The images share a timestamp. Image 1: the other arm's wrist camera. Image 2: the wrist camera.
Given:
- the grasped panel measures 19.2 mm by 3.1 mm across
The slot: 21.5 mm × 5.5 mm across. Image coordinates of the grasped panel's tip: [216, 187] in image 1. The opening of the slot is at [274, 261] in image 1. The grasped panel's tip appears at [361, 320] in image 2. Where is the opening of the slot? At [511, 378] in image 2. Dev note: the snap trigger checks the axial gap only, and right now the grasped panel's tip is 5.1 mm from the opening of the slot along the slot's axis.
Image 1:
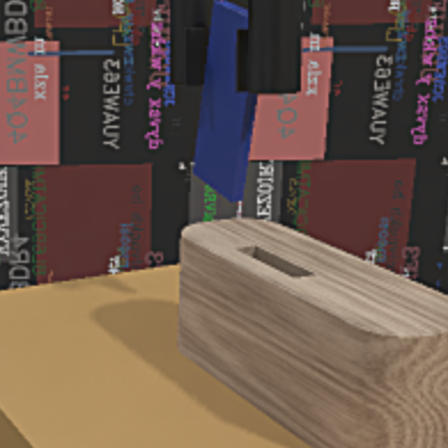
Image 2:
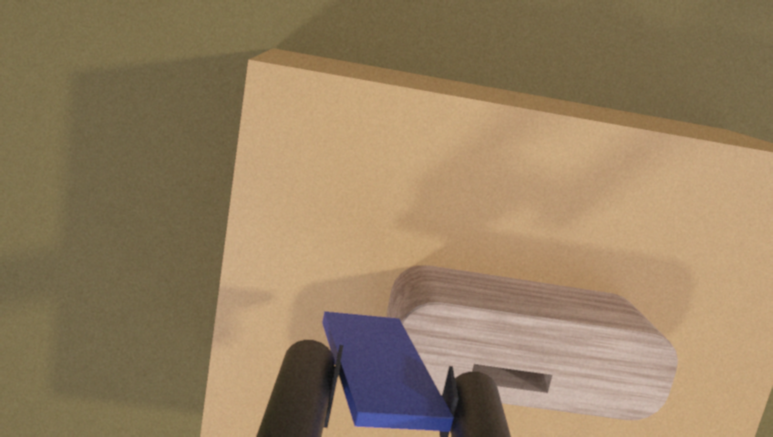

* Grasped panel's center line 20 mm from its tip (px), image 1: [226, 112]
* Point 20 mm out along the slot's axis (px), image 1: [279, 169]
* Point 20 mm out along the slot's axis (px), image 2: [529, 418]
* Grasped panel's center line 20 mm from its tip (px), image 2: [377, 359]
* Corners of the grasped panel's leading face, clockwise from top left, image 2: [324, 310], [399, 317], [396, 329], [321, 322]
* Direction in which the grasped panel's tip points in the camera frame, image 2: [-0.22, -0.30, 0.93]
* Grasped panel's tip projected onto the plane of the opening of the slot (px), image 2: [360, 312]
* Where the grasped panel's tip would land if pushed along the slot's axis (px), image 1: [215, 206]
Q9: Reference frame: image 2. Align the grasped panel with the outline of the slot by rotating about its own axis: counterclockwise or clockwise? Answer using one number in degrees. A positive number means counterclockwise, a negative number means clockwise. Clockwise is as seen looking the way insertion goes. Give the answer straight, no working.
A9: +1
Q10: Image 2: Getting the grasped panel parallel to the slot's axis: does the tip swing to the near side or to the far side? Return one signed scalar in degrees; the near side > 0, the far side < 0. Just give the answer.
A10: -5
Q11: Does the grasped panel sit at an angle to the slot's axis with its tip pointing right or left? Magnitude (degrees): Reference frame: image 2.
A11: 8° left
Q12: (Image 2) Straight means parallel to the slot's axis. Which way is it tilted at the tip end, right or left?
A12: left
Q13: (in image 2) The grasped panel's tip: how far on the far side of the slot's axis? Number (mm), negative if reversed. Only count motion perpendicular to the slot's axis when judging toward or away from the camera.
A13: -30
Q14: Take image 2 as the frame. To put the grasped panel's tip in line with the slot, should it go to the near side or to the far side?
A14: Far side
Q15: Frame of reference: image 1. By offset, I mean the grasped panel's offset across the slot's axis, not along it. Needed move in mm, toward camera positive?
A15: 42 mm
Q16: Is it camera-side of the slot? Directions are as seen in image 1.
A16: No.
